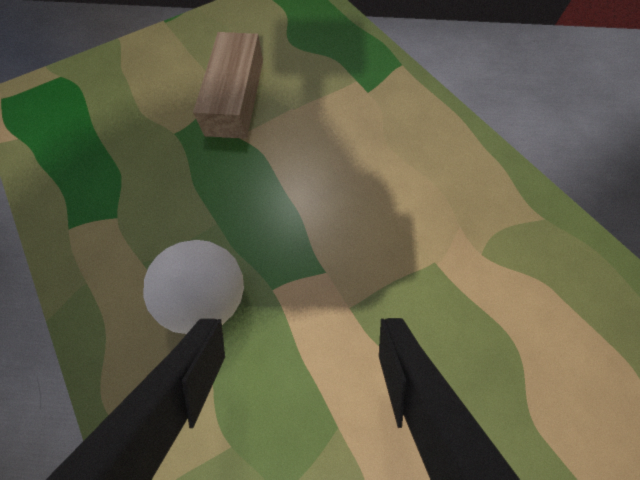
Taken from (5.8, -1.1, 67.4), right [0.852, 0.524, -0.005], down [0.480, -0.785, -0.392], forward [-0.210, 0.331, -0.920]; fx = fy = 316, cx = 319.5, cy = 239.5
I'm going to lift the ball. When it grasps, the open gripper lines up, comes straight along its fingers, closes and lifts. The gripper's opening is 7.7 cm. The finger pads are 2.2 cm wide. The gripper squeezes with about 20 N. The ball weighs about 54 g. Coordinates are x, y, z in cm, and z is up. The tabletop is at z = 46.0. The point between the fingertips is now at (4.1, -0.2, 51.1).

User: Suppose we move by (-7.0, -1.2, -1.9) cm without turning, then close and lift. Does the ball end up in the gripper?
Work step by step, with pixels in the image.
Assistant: Open fingertips: (124, 294) and (256, 294)
Their height above the table: 3.3 cm
Way in: clear.
The fingers overlap it by 2.0 cm from their tips.
Width at the pads: 5.1 cm
Once gripped, the pads press on it about 15° from head-on.
Weight: about 54 g
Center of mass: (196, 286)
The pads can hold that.
Answer: Yes

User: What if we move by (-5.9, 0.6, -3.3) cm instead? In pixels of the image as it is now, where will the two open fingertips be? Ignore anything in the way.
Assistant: (171, 284) and (292, 284)

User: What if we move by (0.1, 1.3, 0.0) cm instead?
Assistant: (241, 316) and (393, 315)

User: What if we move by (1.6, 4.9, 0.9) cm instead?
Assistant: (303, 268) and (455, 267)

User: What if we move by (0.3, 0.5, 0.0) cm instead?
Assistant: (234, 333) and (389, 332)

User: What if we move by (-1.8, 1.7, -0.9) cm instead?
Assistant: (221, 293) and (361, 293)

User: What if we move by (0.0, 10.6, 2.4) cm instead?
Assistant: (334, 157) and (478, 156)

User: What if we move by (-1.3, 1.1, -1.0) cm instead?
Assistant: (222, 309) and (364, 309)
